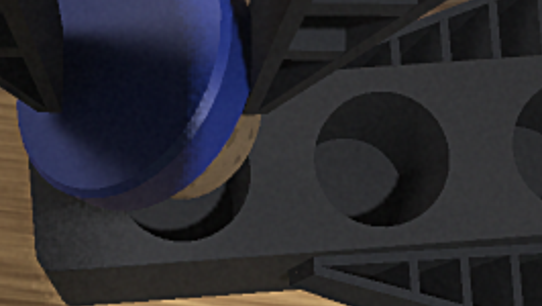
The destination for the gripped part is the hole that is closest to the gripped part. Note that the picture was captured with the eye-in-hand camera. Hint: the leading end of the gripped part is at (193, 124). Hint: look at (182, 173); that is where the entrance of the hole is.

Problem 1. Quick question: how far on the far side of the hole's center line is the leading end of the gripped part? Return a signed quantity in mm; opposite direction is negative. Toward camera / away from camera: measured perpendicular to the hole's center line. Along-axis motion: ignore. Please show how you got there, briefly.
Leading end at (193, 124), hole at (182, 173)
Gap along the axis ≈ 17.2 mm
Pushed straight in, it lands at (184, 163)
Its miss has a component of 10.1 px away from the camera
Scale that way ≈ 5.24 px/mm
Offset = 10.1 / 5.24 = 1.9 mm
So: 1.9
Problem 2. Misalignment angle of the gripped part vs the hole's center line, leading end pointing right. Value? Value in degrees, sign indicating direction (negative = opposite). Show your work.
Leading end at (193, 124)
20 mm back along its center line: (121, 72)
If it were straight, that would be at (206, 61)
The difference has a component of 82.1 px left
At about 7.32 px/mm, that's 82.1 / 7.32 = 11.2 mm
Its rear end leans asin(11.2 / 20) = 34° that way, so its leading end points right
So: 34
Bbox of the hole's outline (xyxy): [114, 105, 250, 241]
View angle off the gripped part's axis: 37°
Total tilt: 35°
